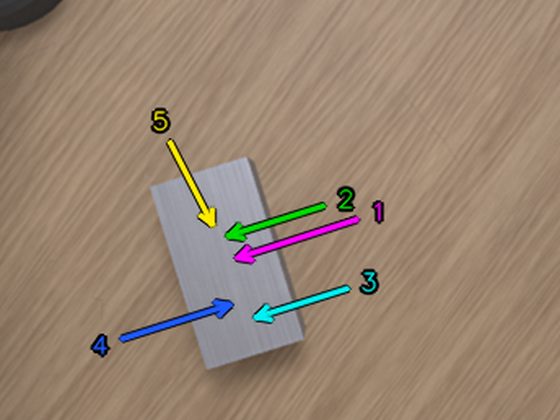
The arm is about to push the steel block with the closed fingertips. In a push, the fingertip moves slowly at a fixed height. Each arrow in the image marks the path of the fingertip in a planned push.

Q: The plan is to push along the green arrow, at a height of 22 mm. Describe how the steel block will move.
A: It slides, and turns counterclockwise by about 20° (seen from above).

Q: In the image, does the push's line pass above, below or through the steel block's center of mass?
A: Above it

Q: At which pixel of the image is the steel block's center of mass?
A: [231, 260]

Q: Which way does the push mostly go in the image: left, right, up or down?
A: left

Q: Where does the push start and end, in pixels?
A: From [323, 206] to [228, 235]
